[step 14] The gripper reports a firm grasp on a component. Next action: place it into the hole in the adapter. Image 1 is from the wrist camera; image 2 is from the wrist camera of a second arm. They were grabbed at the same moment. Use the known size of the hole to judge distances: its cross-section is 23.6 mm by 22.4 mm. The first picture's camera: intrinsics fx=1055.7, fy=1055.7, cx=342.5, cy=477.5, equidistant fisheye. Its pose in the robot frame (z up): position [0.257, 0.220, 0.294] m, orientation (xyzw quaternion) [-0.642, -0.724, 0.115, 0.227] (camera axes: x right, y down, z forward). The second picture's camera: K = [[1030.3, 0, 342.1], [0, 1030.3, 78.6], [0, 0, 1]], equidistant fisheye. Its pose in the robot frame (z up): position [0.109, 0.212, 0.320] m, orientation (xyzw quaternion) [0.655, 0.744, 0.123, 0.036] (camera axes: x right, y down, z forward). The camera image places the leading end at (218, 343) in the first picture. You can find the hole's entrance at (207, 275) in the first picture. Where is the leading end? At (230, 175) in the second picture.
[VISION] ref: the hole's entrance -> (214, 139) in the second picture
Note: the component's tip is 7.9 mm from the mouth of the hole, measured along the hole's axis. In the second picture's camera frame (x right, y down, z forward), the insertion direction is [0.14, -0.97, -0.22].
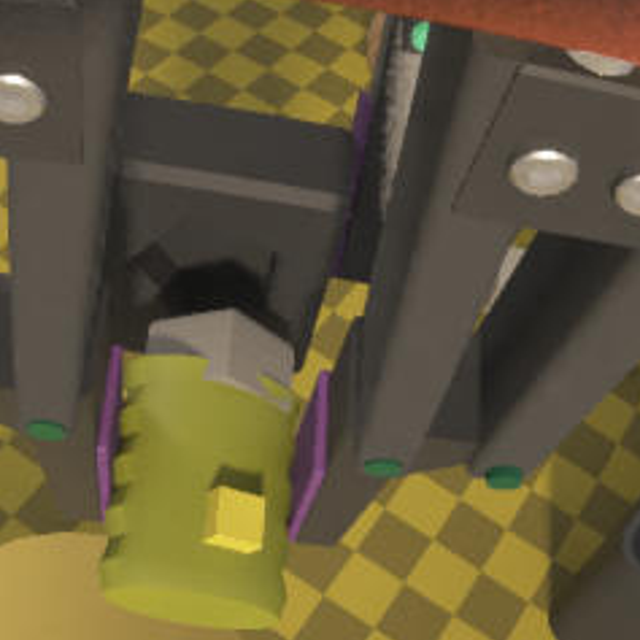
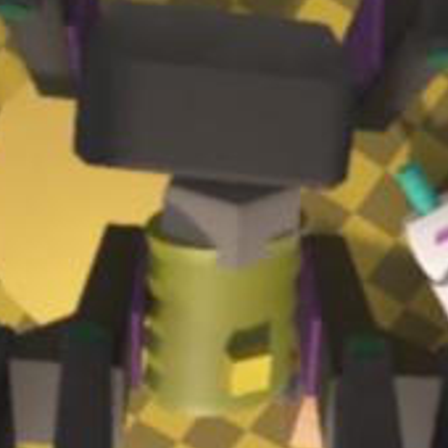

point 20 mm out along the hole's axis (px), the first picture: (188, 382)
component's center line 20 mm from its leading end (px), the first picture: (206, 461)
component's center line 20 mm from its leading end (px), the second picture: (224, 280)
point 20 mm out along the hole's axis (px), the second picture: (202, 256)
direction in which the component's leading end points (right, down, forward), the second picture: [0.10, -0.94, -0.32]
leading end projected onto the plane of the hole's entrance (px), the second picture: (235, 130)
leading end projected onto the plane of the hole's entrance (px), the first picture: (225, 304)
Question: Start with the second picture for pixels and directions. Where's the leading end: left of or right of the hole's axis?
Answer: right
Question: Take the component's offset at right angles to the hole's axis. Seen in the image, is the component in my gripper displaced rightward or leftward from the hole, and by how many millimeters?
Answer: Rightward, 3 mm
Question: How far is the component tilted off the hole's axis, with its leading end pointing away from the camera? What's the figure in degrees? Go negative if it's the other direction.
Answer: -6
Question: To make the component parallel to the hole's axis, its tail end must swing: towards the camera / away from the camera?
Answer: towards
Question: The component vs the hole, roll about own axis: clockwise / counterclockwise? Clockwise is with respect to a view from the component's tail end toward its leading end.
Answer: clockwise
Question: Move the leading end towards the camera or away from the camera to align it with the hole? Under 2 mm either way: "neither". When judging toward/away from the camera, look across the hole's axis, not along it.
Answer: towards
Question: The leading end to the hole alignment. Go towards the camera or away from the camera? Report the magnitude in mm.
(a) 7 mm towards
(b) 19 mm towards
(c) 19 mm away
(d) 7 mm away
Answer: a
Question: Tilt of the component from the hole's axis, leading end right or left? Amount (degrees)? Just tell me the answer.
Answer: 3° left
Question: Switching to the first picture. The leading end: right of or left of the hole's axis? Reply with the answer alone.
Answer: right
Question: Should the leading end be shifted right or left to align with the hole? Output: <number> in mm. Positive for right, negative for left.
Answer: -4
